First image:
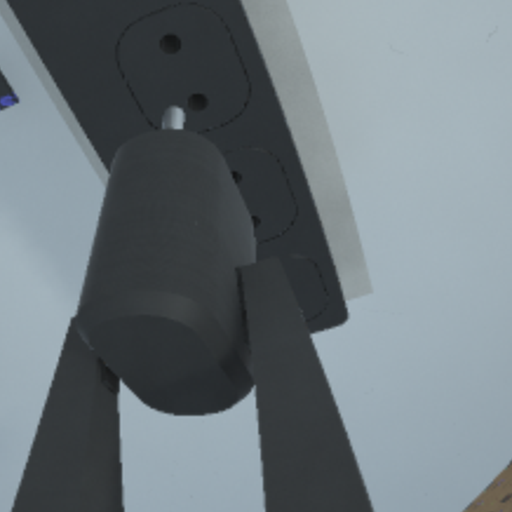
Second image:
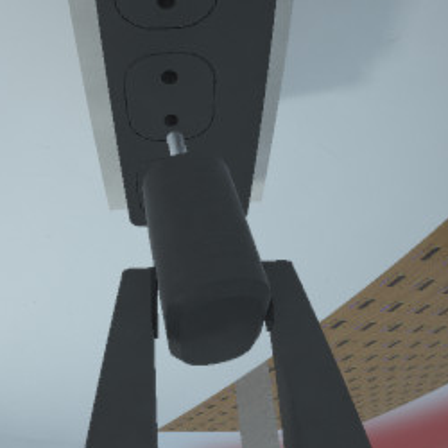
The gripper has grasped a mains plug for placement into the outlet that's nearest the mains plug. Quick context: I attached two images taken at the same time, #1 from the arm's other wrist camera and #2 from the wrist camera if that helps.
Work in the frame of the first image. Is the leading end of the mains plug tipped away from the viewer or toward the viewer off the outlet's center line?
Toward

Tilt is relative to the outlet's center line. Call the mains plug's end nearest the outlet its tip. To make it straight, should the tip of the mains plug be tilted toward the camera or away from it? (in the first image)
The tip should be tilted 5° away from the camera.

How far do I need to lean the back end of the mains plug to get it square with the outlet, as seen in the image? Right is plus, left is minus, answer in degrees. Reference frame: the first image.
5°

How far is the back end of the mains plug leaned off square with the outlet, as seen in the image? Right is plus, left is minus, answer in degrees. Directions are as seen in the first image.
-5°

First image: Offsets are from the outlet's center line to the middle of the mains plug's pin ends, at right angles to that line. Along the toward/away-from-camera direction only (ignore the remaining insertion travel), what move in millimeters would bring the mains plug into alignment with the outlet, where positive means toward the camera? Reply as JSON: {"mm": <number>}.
{"mm": 2}

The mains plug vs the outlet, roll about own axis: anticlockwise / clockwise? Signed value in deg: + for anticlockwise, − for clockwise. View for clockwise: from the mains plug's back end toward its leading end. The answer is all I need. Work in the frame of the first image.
0

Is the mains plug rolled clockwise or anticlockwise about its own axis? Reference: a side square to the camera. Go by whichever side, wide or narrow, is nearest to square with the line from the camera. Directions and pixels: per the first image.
Anticlockwise
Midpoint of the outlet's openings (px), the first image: (184, 74)
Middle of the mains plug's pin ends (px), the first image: (190, 146)
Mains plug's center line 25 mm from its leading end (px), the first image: (183, 228)
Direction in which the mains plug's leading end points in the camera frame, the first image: [0.13, -0.66, 0.74]
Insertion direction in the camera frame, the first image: [0.05, -0.59, 0.80]
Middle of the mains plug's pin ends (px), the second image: (175, 161)
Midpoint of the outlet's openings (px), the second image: (170, 99)
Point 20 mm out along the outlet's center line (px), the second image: (173, 138)
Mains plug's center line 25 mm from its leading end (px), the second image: (192, 226)
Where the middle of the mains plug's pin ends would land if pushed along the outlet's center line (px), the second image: (170, 95)
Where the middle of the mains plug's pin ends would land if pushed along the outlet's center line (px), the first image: (187, 79)
